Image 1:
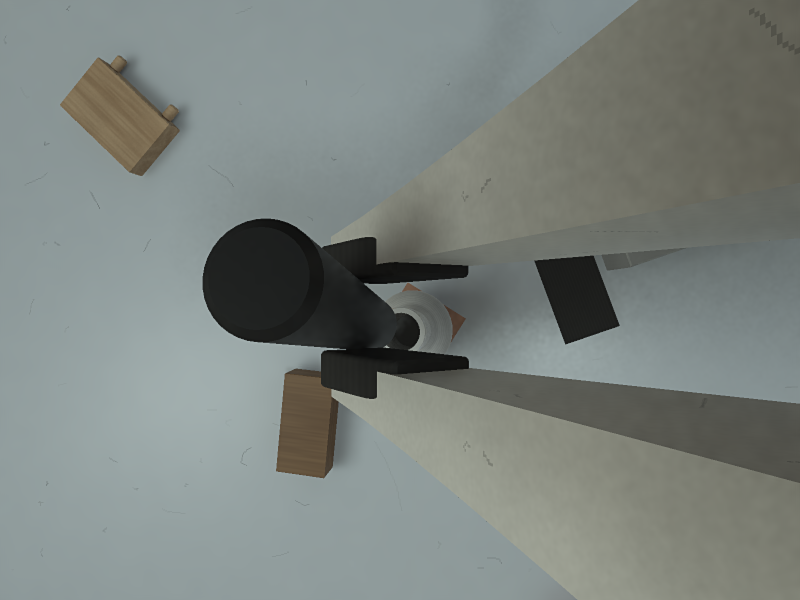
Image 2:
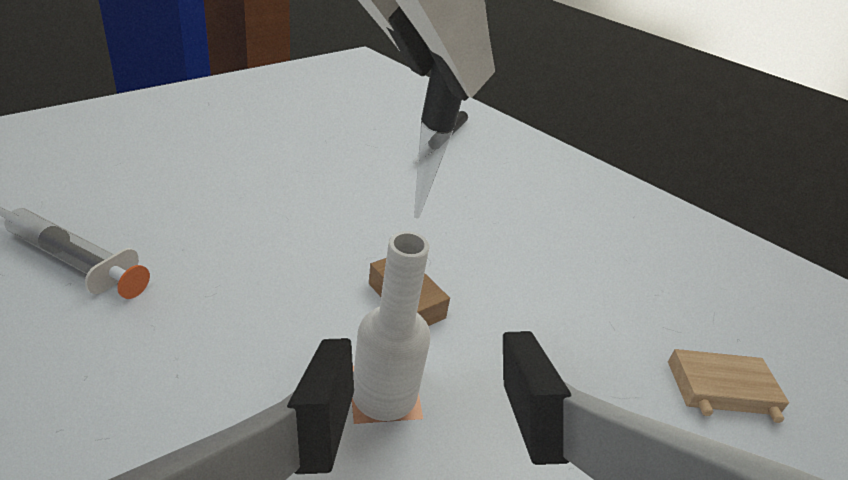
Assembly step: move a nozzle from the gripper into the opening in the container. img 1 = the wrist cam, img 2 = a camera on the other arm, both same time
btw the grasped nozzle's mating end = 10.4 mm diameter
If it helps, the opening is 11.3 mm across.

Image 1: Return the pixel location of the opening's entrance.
(400, 332)

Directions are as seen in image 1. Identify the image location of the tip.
(390, 332)

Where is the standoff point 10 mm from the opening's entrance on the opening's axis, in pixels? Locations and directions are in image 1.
(397, 332)

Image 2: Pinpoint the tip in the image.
(416, 216)

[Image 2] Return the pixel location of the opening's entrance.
(409, 243)

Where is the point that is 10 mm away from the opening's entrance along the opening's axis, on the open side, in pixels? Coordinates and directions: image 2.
(412, 222)

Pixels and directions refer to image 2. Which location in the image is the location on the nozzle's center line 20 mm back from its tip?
(427, 171)

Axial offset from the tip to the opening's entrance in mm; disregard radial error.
11.9 mm

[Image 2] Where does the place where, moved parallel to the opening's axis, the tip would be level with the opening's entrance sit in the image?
(412, 242)

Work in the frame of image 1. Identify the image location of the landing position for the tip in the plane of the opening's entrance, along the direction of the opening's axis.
(395, 332)

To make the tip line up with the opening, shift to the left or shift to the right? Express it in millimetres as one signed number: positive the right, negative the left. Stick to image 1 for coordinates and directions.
1.6

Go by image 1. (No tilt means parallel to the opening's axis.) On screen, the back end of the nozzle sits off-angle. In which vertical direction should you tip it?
Down

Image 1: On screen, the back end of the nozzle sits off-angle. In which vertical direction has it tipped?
Up
